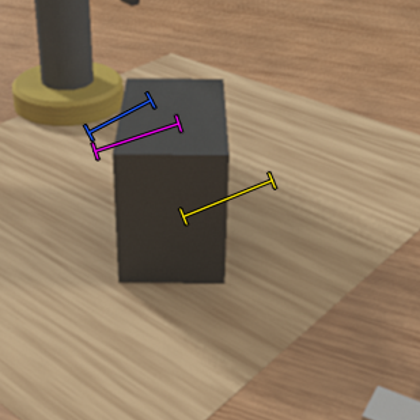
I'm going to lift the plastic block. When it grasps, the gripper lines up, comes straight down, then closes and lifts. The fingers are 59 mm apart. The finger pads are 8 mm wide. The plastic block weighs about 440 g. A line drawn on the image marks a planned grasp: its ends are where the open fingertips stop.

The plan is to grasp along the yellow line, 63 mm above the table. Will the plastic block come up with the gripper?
No
